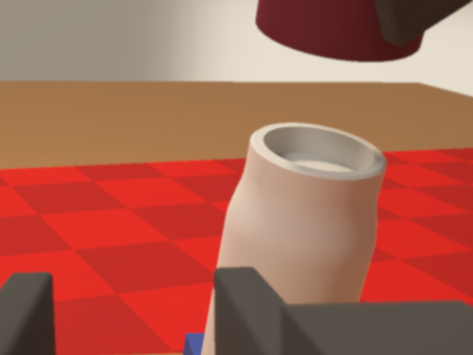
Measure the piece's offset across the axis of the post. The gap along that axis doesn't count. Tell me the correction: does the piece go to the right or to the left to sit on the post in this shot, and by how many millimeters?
To the right, 2.3 millimeters
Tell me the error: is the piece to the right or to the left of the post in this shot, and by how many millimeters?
To the left, 2.3 millimeters
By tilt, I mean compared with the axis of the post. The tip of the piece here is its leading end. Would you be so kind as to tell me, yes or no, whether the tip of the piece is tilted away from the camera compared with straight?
Yes
